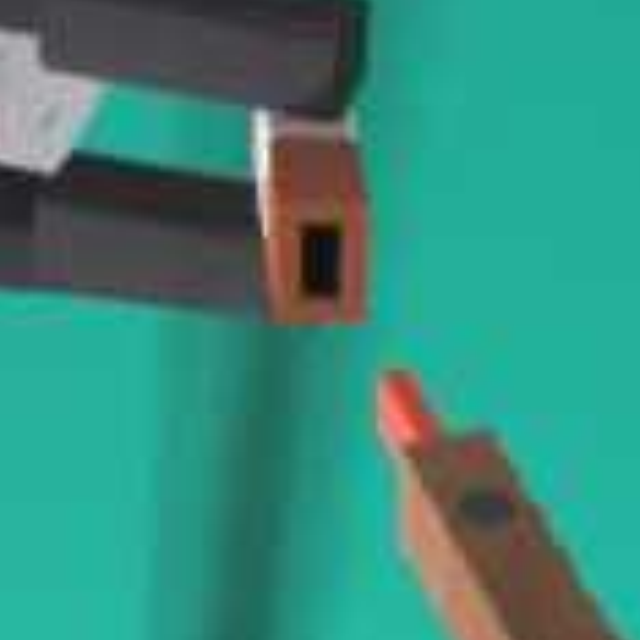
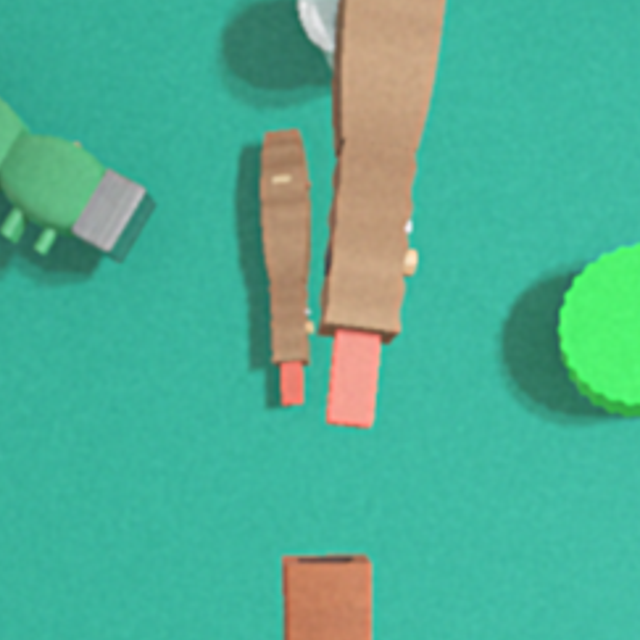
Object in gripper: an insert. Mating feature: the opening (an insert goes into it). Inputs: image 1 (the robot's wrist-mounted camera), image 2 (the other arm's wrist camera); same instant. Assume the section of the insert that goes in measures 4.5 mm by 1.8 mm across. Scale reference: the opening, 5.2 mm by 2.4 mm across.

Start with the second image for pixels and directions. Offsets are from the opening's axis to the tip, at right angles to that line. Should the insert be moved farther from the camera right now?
No
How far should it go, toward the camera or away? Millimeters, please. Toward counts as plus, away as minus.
+3.7 mm
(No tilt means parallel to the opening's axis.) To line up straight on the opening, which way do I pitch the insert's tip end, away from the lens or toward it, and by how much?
Away from the lens, 15°
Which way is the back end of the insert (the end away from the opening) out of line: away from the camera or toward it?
Away from the camera
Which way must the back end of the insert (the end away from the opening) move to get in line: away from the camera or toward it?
Toward it
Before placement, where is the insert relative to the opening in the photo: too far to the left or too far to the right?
It's too far to the right.
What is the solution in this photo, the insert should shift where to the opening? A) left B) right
A
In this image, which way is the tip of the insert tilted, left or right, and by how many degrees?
Left, 6 degrees
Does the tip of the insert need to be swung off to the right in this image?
Yes.
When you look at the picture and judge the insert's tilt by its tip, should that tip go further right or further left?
The tip should go further right.
